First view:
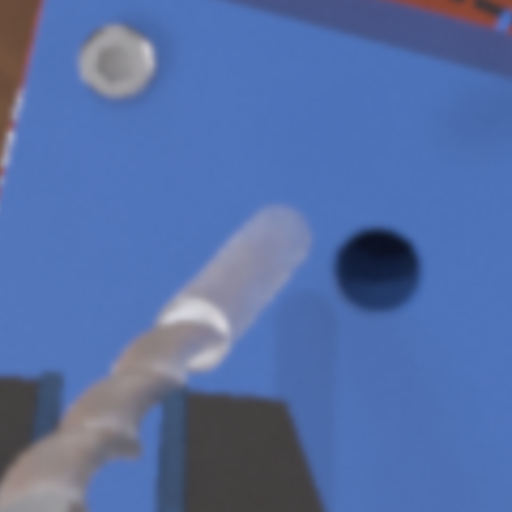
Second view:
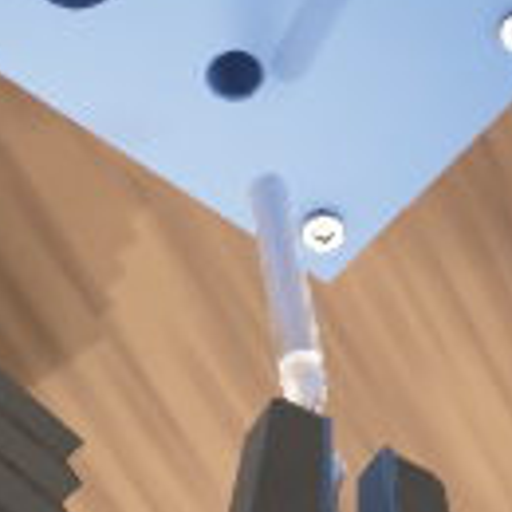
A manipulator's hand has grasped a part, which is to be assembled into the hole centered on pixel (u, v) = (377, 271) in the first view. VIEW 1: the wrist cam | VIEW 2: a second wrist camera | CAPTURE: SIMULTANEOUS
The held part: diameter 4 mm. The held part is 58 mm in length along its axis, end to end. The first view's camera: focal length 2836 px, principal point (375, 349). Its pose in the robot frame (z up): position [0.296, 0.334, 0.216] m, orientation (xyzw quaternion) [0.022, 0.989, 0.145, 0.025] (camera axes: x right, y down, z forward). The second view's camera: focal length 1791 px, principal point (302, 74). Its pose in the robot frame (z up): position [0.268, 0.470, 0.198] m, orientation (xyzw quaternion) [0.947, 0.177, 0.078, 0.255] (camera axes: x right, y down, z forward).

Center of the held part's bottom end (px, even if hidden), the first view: (280, 236)
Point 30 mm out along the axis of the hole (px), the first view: (355, 413)
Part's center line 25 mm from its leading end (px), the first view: (194, 332)
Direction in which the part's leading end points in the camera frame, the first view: [0.15, -0.24, 0.96]
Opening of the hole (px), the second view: (234, 76)
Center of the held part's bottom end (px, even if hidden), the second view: (267, 186)
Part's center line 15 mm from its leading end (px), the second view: (286, 286)
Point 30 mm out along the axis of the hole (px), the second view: (243, 246)
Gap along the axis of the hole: 11 mm
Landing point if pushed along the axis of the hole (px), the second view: (263, 131)
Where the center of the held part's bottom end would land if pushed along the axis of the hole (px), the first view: (292, 195)
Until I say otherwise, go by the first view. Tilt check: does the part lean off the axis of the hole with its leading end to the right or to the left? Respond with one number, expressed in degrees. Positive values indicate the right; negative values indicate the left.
6
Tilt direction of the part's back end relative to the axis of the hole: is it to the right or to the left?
Left
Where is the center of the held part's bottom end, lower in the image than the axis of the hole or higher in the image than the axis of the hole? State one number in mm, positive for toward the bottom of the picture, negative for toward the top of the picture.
-5
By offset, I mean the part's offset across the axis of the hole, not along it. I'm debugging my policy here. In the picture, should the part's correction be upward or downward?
Downward
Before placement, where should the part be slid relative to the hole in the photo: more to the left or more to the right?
It should be slid more to the right.
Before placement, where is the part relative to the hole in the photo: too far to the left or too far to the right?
It's too far to the left.
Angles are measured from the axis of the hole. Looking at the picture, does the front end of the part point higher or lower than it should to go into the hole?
lower
